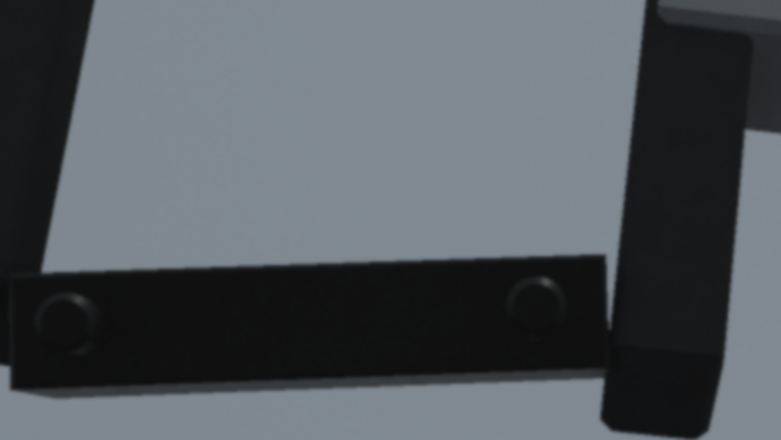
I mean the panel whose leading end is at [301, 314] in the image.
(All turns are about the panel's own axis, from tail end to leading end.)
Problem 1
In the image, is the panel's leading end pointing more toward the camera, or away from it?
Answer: Toward
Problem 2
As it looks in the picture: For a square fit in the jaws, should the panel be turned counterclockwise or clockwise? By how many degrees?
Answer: 8° clockwise
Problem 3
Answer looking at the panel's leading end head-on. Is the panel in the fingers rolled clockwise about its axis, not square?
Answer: No
